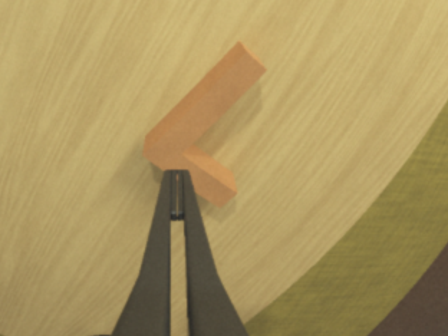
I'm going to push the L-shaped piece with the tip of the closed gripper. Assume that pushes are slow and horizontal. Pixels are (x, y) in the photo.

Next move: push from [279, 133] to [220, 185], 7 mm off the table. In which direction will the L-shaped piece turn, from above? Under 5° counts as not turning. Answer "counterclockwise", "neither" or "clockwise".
clockwise
